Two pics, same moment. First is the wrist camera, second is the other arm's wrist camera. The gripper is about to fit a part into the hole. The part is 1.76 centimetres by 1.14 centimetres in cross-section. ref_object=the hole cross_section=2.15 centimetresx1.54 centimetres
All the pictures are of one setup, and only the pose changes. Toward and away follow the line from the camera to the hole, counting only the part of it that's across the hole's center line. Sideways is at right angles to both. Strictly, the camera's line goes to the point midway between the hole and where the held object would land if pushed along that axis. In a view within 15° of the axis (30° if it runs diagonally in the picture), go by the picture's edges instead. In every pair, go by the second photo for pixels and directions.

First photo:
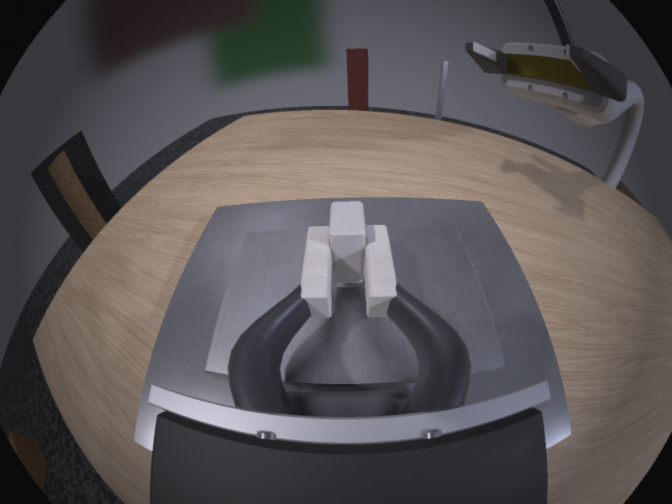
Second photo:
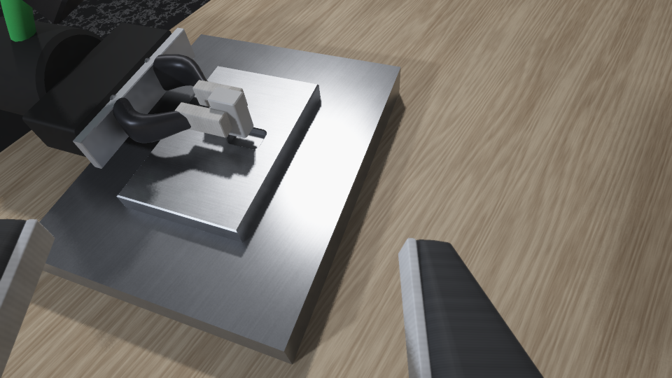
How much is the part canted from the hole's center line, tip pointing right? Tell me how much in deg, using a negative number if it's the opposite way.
0
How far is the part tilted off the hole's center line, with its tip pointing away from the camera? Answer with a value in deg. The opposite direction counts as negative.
0
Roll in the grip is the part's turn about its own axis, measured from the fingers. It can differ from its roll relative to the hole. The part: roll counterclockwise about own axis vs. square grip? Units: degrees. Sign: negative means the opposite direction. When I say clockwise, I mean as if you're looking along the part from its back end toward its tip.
0
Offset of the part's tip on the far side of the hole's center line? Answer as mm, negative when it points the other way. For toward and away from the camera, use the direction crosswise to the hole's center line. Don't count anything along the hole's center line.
3.0
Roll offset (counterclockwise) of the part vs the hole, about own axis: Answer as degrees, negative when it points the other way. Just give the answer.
0
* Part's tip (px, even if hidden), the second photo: (237, 129)

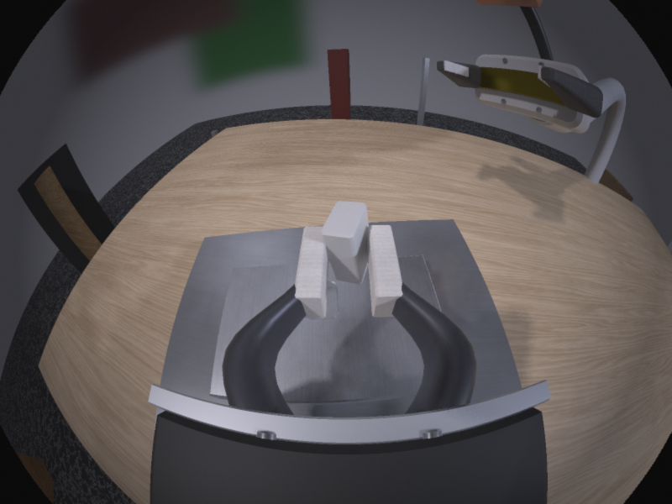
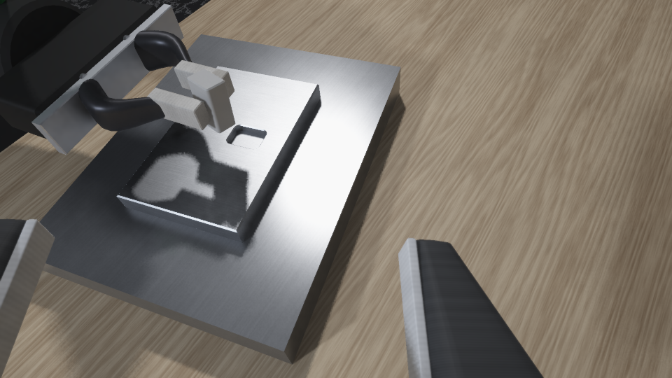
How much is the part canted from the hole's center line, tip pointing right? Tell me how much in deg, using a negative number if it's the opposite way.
-5
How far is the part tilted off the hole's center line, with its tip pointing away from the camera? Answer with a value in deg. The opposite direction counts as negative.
-6
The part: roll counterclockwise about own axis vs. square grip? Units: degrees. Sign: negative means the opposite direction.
-19
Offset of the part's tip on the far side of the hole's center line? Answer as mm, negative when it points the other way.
-11.1
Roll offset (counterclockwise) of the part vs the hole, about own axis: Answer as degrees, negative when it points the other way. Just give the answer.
-23
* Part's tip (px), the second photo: (218, 122)

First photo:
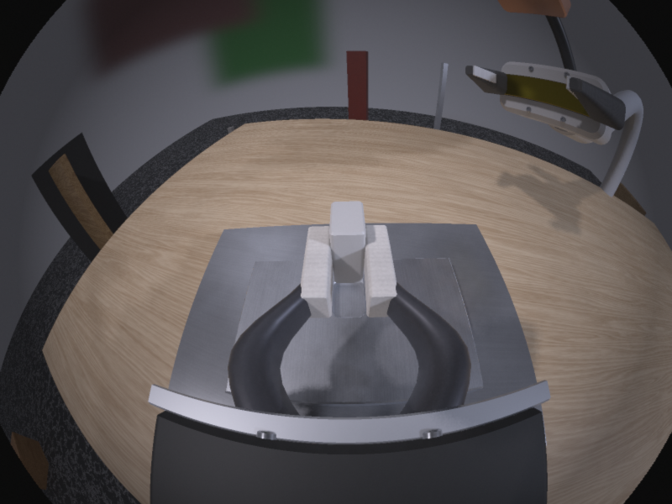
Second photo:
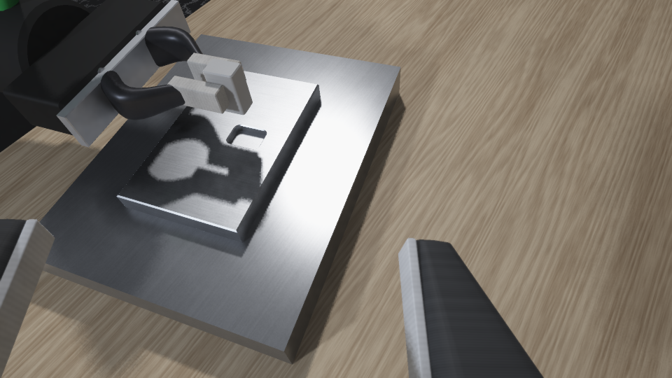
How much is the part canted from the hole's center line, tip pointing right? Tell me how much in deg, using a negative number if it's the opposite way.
0
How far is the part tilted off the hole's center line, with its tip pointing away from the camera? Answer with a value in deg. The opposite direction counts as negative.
0
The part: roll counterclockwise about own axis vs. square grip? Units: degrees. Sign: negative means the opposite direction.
0
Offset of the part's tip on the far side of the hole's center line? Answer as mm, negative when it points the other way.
0.0
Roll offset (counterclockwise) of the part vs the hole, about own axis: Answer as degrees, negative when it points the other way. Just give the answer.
0
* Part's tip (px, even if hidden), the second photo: (235, 106)

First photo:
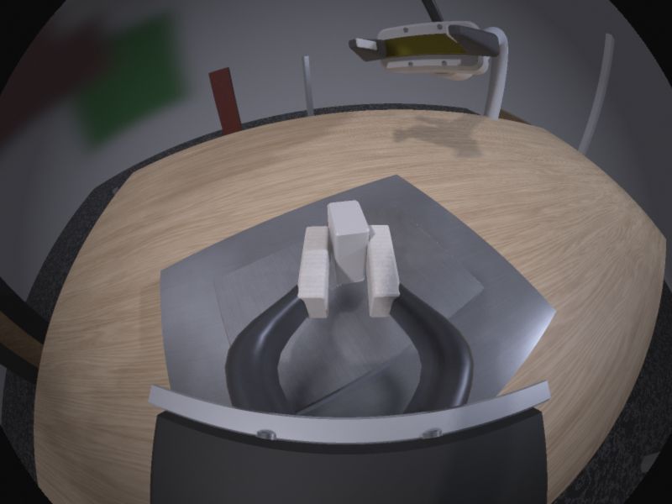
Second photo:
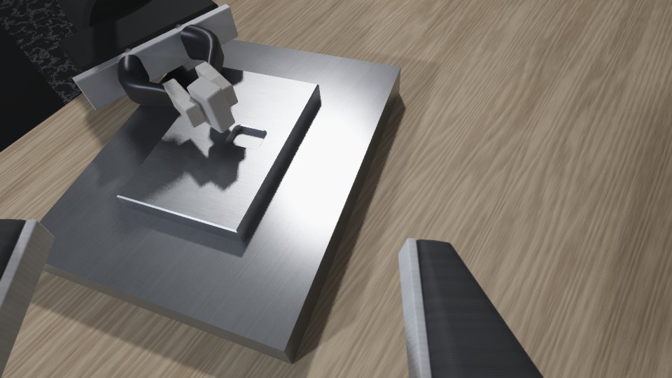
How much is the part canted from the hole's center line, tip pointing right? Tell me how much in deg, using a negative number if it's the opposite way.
1
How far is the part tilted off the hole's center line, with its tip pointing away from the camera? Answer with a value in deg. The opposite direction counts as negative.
1
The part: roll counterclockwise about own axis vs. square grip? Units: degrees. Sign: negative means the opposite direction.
10
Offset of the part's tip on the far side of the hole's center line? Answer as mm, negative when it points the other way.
5.7
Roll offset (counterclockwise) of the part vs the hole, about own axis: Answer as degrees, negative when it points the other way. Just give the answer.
-20
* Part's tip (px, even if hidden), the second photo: (219, 122)

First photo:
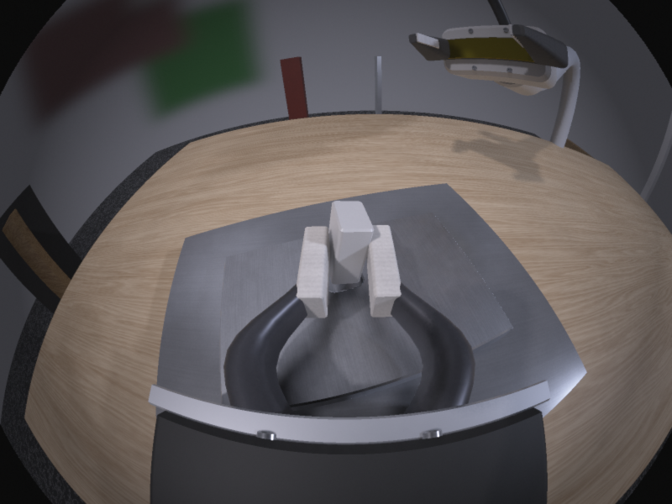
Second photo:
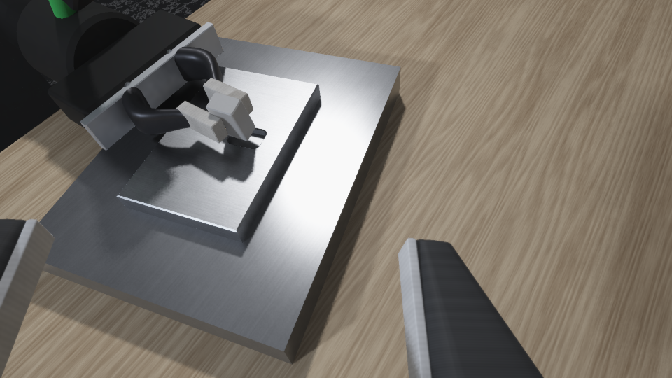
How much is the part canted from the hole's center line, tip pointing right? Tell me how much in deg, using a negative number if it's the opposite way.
7
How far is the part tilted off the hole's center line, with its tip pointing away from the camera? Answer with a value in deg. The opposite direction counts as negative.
8
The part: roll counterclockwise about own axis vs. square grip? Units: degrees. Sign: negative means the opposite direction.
11
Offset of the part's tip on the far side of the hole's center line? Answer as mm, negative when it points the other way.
2.2
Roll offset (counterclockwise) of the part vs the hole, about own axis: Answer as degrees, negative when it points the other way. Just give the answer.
-4
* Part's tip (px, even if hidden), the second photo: (239, 130)
